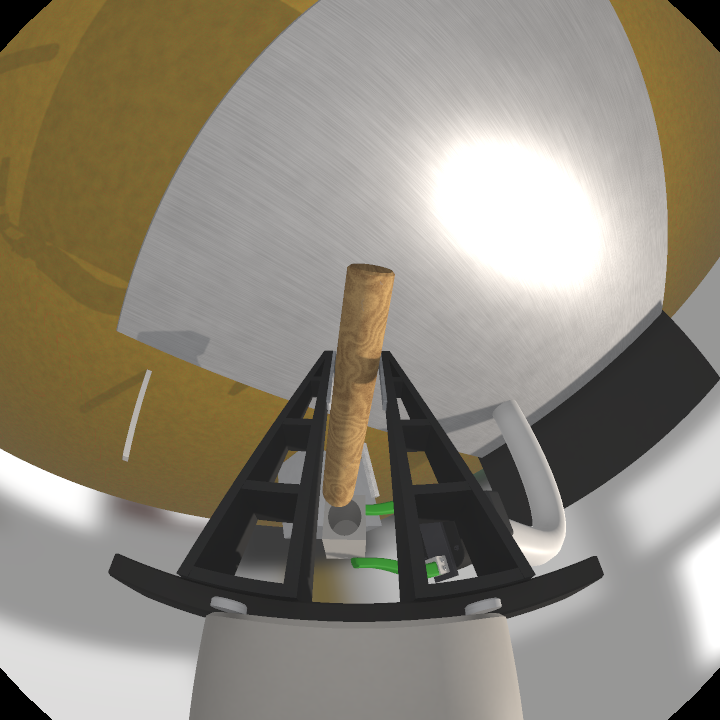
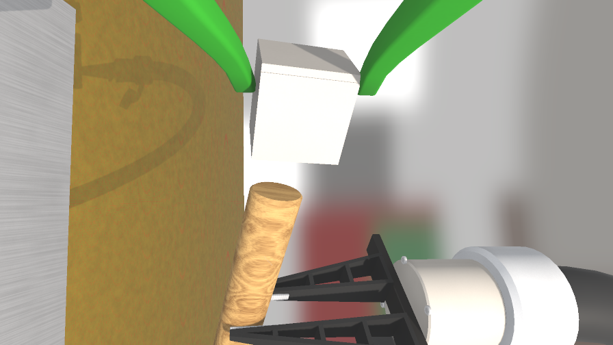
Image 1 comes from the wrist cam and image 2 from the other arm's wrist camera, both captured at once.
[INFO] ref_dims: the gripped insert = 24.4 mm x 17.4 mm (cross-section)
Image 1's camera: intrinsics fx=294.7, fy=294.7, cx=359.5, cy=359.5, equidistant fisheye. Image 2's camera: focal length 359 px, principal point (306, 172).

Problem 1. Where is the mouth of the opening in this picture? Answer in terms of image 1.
(344, 516)
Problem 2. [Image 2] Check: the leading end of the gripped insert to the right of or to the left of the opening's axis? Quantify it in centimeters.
left, 0.27 cm
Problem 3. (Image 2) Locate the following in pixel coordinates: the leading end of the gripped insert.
(277, 191)
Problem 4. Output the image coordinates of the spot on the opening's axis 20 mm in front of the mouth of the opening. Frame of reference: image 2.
(284, 183)
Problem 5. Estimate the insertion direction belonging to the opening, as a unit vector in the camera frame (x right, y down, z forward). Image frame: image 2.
[0.18, -0.81, -0.56]
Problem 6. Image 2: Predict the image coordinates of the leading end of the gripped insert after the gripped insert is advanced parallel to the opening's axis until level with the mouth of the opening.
(285, 139)
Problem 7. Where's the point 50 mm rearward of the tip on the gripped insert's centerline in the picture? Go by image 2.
(254, 273)
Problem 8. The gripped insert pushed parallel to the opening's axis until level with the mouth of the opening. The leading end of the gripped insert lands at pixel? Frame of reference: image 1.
(340, 513)
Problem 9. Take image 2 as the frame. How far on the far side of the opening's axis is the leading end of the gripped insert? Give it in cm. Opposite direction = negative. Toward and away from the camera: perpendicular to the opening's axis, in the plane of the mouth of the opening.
0.25
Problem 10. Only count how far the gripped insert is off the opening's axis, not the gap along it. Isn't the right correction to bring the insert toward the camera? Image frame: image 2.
Yes
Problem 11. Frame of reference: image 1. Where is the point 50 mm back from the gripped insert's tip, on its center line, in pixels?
(348, 421)
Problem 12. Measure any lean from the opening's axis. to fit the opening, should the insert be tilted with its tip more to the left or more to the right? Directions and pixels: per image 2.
left
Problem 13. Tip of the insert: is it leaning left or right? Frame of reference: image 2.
Right.
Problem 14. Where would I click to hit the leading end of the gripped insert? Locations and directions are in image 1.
(338, 490)
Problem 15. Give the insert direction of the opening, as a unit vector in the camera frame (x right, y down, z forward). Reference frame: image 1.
[-0.01, 0.85, 0.52]
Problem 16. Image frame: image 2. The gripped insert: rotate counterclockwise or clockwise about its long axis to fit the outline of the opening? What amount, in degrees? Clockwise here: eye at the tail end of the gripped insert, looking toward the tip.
counterclockwise, 1 degree
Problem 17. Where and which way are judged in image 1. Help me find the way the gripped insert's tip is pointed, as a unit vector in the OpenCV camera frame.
[-0.14, 0.90, 0.42]
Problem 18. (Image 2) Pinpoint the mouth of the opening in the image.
(291, 144)
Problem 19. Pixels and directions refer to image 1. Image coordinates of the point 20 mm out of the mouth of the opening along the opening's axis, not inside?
(343, 500)
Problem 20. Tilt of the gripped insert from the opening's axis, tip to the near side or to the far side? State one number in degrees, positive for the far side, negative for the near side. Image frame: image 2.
9
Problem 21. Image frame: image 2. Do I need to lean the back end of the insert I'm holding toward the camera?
No.
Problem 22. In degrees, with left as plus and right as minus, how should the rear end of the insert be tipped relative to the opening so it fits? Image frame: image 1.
+8°
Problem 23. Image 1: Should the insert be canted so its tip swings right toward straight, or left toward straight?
Right
